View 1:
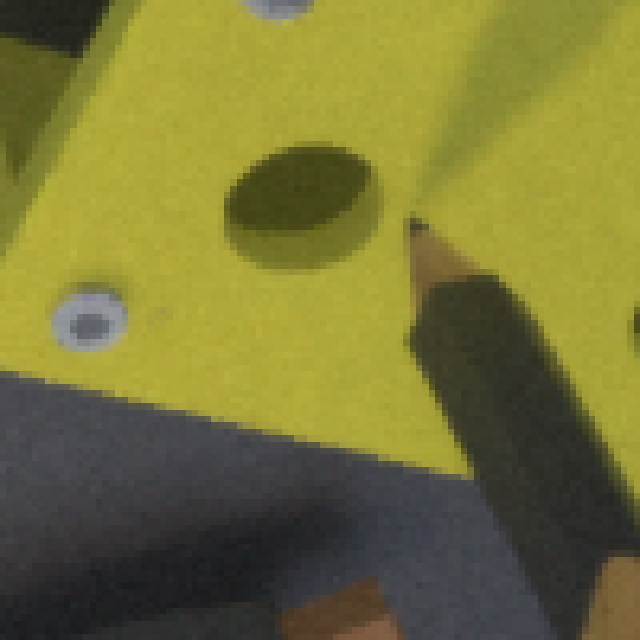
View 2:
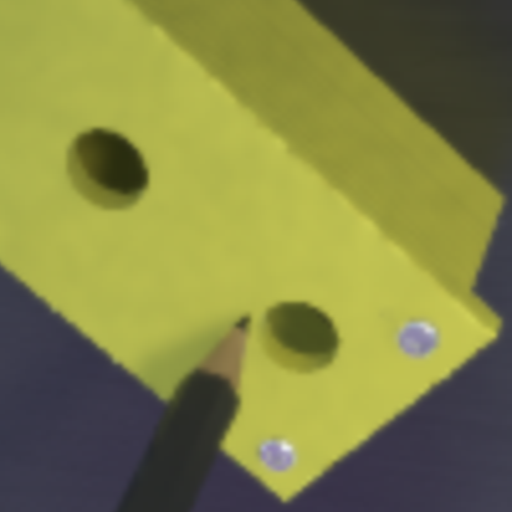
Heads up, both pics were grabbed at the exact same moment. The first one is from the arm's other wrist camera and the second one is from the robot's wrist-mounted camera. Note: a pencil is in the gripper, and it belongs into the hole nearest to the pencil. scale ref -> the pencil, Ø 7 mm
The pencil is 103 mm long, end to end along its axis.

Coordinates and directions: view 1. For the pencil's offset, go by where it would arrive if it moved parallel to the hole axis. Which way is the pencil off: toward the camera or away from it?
Away from the camera, 2.6 mm.
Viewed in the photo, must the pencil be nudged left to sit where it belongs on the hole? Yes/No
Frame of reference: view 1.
Yes
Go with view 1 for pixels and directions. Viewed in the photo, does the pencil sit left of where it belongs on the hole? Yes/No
No
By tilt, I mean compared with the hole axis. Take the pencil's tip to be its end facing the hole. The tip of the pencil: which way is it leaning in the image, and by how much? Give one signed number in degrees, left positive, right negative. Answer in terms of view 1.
4°
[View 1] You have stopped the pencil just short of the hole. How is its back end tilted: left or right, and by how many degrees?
Right, 4°
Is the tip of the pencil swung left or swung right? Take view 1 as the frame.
It's swung left.
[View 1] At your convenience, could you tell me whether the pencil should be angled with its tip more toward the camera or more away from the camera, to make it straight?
Toward
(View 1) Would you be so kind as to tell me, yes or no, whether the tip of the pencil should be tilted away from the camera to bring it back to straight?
No
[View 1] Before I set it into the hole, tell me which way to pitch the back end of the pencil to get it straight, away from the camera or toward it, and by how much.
Away from the camera by 10°
